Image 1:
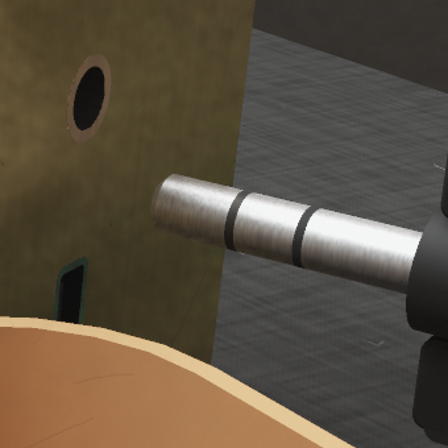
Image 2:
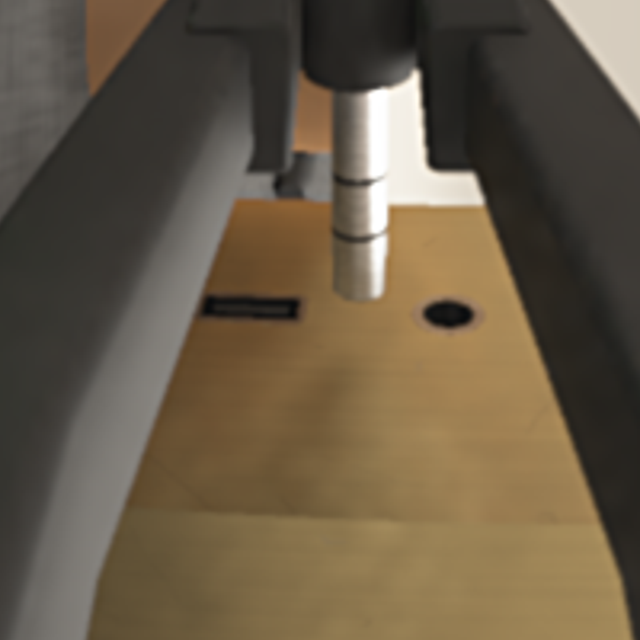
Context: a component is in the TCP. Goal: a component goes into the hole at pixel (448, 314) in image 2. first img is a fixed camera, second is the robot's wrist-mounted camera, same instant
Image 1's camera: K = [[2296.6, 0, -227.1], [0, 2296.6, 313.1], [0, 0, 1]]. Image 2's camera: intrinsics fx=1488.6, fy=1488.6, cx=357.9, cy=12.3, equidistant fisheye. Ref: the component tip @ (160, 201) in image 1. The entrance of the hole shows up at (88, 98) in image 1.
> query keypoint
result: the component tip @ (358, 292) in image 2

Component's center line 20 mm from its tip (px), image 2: (358, 148)
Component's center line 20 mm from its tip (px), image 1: (337, 244)
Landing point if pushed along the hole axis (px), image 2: (358, 337)
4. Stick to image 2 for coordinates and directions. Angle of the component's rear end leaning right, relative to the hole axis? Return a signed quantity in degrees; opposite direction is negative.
0
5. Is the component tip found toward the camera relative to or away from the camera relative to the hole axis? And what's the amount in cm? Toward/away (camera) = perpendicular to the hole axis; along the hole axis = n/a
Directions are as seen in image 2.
Toward, 0.55 cm
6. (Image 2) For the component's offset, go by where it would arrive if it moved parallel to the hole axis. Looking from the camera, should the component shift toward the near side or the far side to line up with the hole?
Far side
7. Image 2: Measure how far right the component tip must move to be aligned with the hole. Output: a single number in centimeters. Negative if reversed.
1.13
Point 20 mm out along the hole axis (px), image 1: (266, 137)
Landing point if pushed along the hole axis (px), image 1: (104, 187)
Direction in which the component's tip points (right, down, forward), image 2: [0.00, 0.92, 0.38]
